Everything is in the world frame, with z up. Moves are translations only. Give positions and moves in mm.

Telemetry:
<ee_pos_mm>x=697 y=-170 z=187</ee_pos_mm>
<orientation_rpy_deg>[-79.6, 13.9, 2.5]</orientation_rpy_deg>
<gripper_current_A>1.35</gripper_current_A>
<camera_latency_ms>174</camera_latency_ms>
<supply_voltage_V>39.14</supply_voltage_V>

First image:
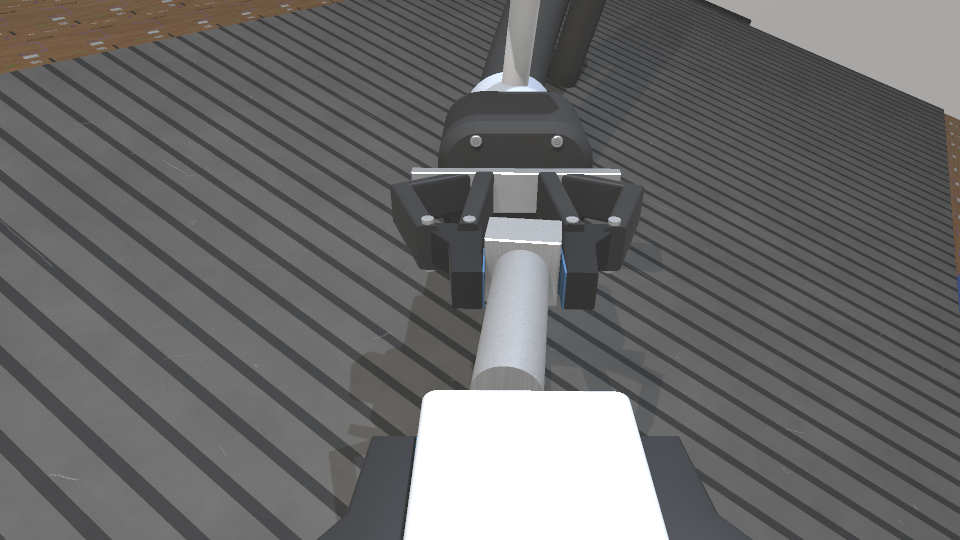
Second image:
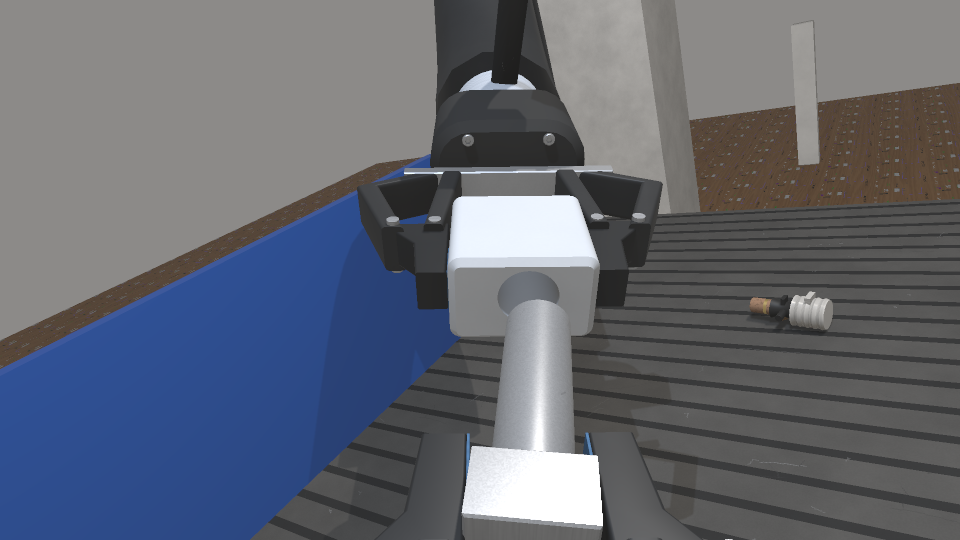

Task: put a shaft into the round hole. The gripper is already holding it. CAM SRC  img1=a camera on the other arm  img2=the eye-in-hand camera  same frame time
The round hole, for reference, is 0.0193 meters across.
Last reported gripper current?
1.35 A
